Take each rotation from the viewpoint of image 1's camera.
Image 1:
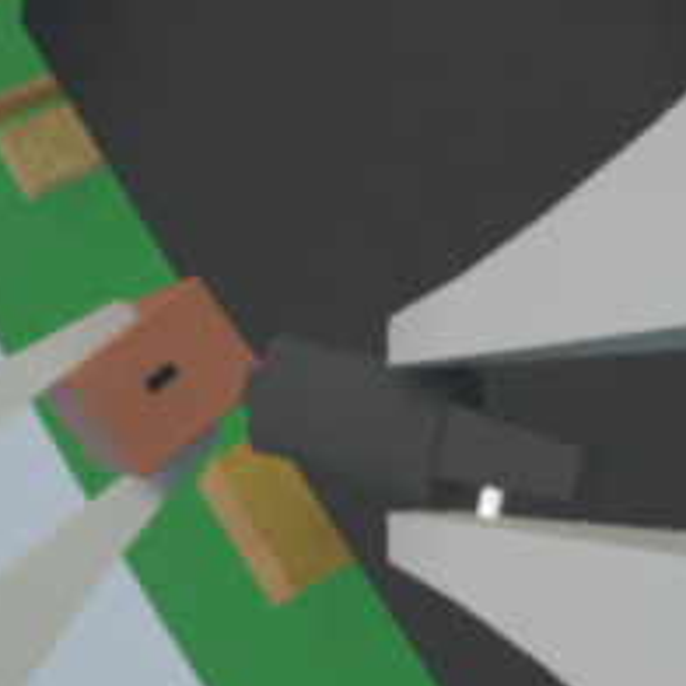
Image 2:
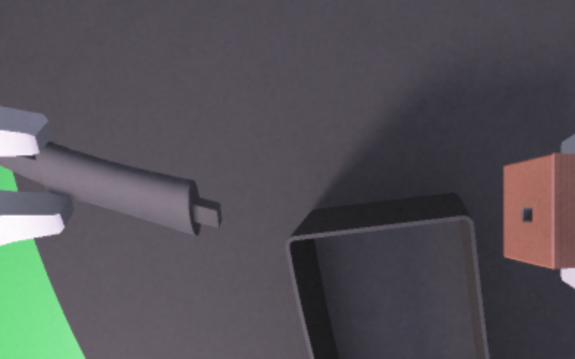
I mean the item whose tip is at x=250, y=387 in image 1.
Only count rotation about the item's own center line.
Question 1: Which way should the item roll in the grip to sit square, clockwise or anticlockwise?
Anticlockwise
